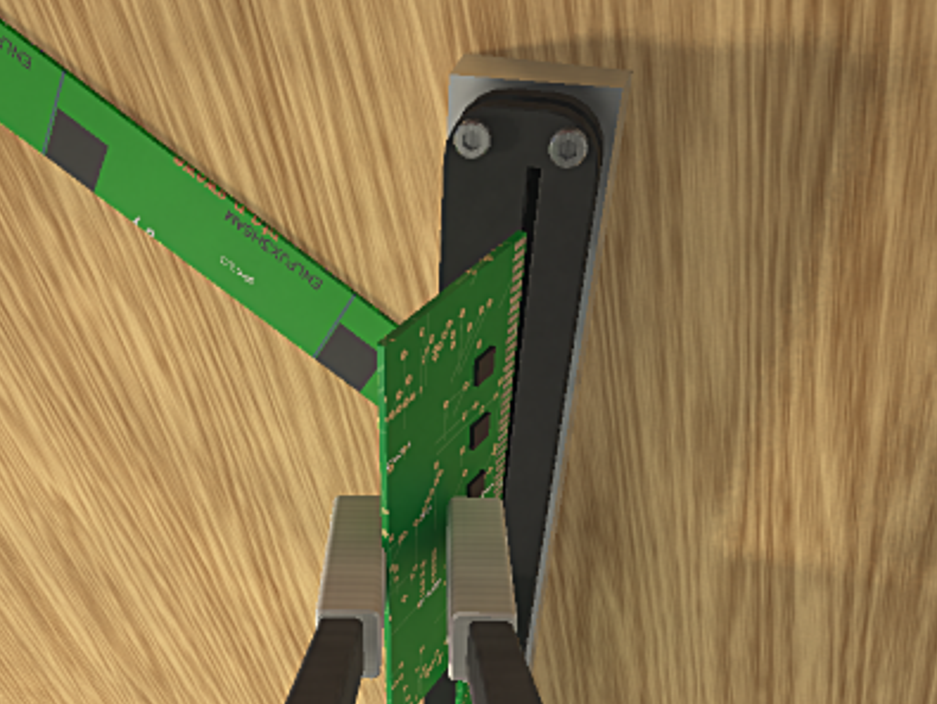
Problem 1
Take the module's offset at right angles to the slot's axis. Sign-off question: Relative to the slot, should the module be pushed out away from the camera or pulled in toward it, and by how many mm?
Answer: In toward the camera, 3.0 mm

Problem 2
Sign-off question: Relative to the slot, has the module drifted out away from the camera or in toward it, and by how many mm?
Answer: Out away from the camera, 3.0 mm

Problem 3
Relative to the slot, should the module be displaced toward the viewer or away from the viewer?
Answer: Toward the viewer

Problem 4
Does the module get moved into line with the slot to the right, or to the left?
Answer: left

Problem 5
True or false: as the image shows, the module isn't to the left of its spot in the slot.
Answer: True

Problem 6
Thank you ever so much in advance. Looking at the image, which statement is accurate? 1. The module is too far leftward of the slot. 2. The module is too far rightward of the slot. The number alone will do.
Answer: 2

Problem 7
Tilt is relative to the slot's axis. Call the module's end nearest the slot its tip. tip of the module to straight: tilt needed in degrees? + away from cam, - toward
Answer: +4°

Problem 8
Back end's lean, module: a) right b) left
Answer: b

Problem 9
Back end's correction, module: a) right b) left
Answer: a
